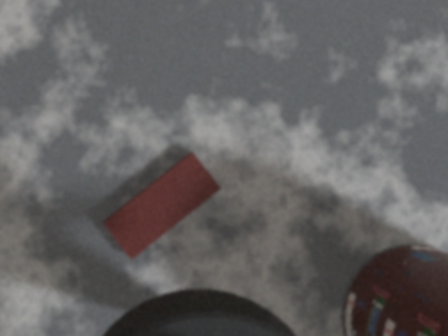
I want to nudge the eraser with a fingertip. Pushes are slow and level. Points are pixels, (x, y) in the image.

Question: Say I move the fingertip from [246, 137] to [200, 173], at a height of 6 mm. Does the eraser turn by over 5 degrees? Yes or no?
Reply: No
